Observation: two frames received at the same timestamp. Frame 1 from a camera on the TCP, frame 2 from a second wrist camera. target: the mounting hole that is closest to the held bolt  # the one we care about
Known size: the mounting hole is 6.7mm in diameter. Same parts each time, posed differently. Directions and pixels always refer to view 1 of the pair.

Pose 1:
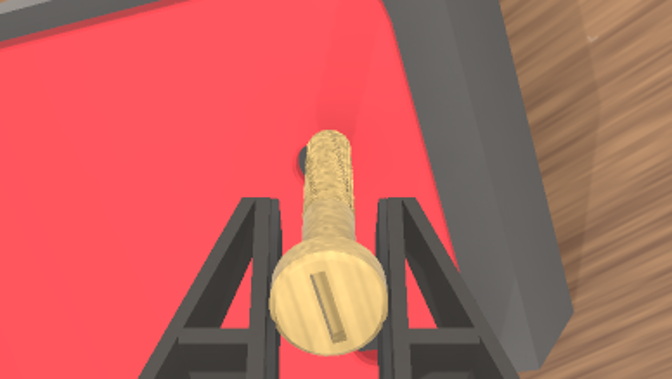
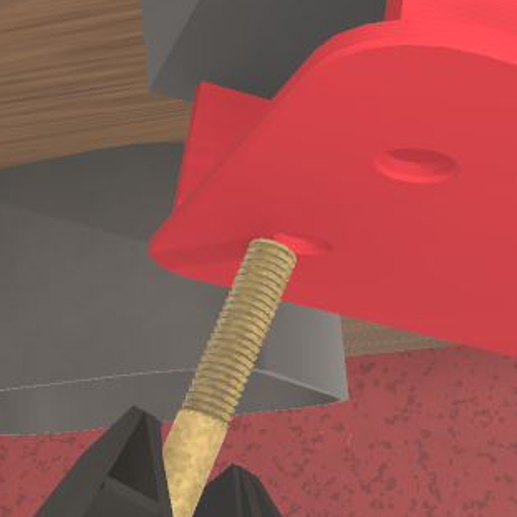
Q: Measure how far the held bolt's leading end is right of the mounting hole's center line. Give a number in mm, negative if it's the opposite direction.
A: 1.6
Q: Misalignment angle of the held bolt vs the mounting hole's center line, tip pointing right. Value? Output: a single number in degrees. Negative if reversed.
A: -14

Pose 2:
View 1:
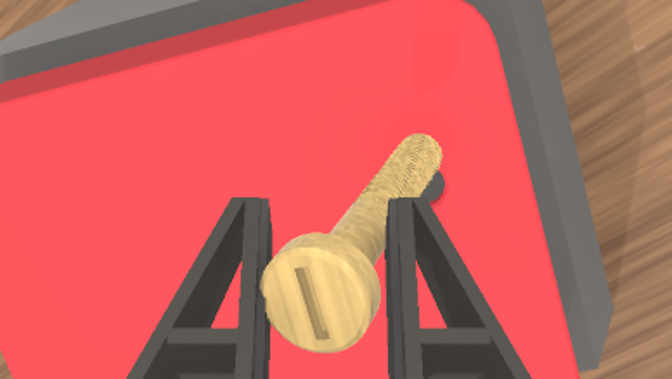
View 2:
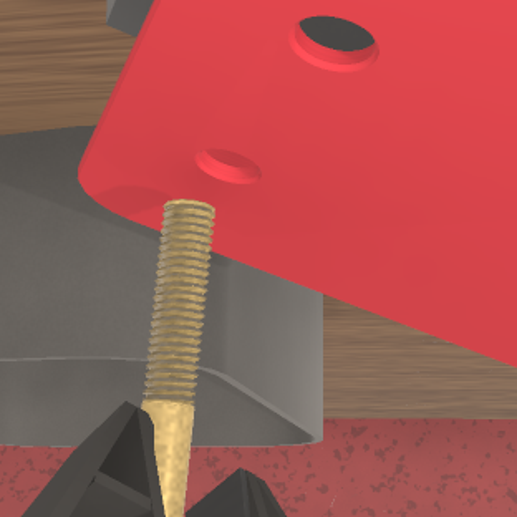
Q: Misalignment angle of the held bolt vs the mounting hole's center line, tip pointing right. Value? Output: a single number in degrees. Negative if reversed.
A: 12

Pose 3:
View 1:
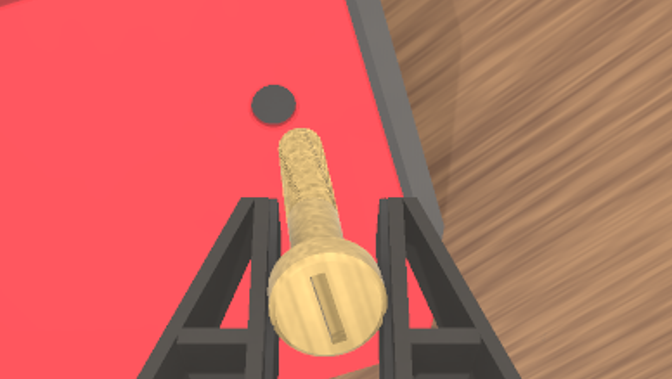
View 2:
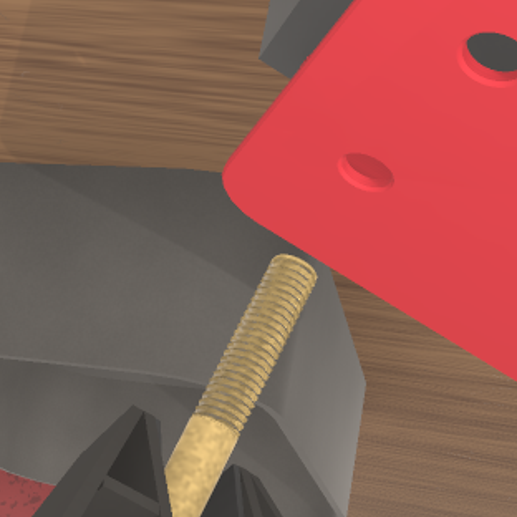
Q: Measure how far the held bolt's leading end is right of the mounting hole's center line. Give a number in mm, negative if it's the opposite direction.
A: 2.9
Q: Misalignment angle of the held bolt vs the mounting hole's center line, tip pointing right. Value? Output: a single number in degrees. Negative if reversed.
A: 0
